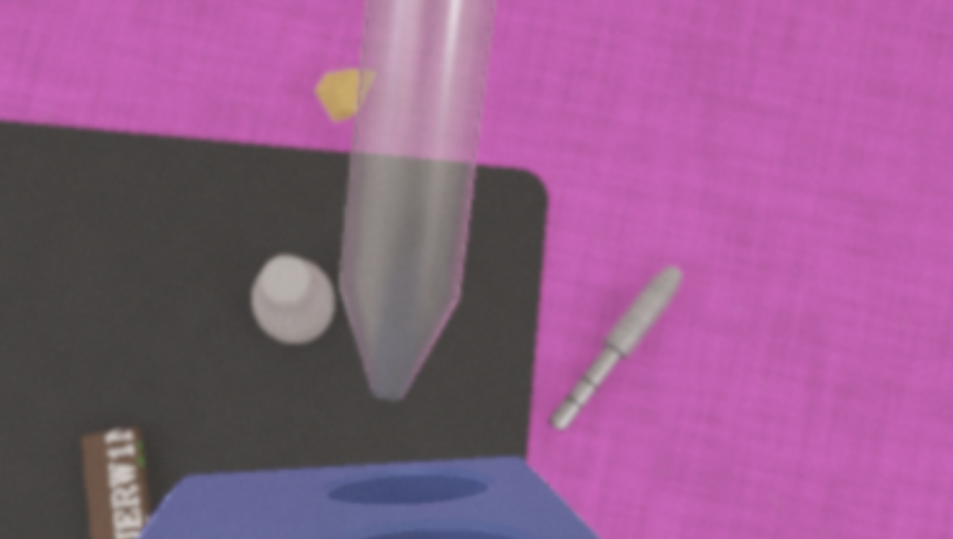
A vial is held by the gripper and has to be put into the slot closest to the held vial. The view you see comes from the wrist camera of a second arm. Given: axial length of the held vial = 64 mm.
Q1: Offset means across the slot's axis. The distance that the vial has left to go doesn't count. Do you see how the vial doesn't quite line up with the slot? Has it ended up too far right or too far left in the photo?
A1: It's ended up too far left.
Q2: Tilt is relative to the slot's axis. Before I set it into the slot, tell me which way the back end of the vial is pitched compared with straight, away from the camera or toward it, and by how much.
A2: Toward the camera by 7°
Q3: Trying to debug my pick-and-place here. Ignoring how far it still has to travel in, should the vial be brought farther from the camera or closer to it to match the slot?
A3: Closer
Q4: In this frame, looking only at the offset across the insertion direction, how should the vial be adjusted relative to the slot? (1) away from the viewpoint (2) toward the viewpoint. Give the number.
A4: 2
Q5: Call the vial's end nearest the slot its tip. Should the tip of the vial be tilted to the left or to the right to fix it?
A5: The tip should be tilted to the right.
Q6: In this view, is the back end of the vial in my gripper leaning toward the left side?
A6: No
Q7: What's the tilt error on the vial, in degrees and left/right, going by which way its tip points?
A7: 9° left
